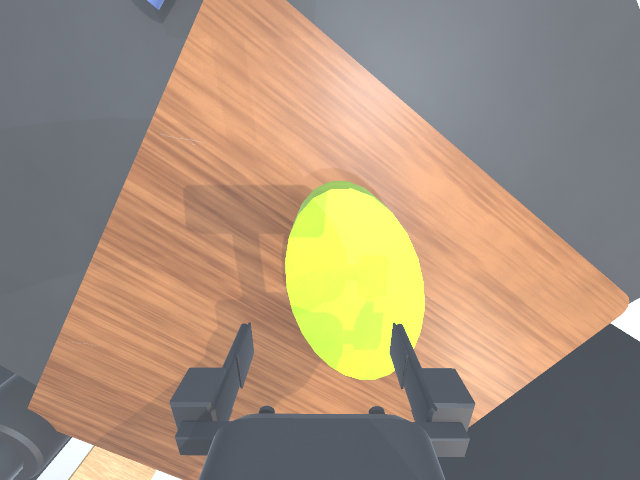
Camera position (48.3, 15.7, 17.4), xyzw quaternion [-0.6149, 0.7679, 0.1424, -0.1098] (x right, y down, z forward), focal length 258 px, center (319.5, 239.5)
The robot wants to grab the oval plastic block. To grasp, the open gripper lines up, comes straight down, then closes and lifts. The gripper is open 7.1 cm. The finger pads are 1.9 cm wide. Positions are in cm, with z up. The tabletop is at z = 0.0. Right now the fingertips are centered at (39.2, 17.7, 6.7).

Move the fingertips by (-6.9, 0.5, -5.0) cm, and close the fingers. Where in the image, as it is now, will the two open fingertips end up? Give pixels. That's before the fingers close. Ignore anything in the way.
(289, 361) and (379, 362)

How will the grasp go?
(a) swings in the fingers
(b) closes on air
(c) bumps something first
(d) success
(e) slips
c

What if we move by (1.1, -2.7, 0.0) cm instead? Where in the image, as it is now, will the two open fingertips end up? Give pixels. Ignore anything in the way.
(298, 309) and (443, 310)

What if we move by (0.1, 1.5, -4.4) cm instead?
(246, 294) and (351, 294)

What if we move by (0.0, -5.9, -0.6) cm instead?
(363, 309) and (501, 309)

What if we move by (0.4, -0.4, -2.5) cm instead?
(268, 301) and (386, 301)

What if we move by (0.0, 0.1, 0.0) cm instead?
(250, 337) and (388, 338)

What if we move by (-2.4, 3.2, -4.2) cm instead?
(234, 330) and (335, 330)
